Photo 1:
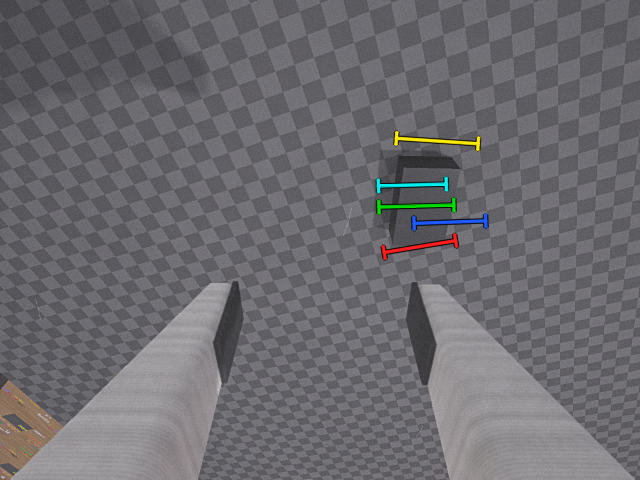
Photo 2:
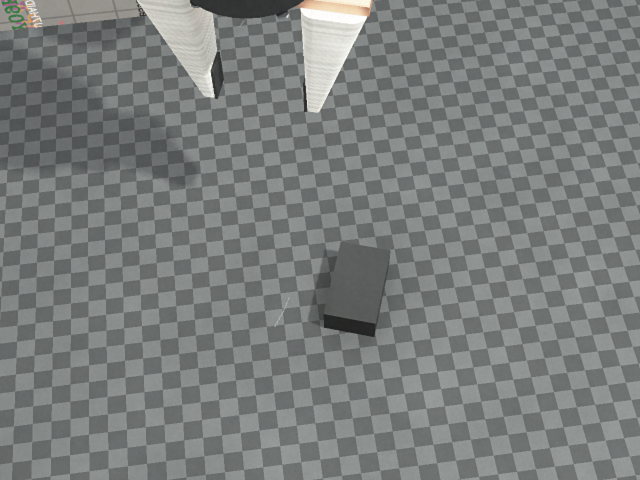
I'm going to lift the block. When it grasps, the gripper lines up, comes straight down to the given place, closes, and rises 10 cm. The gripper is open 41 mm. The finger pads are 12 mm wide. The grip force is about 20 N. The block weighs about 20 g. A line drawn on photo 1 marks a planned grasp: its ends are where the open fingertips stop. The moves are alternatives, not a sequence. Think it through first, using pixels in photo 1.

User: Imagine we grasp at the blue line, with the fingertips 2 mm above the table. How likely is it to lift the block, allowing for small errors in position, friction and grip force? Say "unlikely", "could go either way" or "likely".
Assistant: Open fingertips: (414, 223) and (485, 220)
Way in: a finger hits the block at (416, 245).
Answer: unlikely

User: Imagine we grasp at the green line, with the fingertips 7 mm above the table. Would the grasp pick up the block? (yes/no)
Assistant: Open fingertips: (378, 207) and (453, 205)
Way in: clear.
The fingers overlap it by 10 mm from their tips.
Width at the pads: 28 mm
Once gripped, the pads press on it head-on.
Weight: about 20 g
Center of mass: (421, 202), 3 mm horizontally from the middle of where it's gripped
The pads can hold that.
Answer: yes
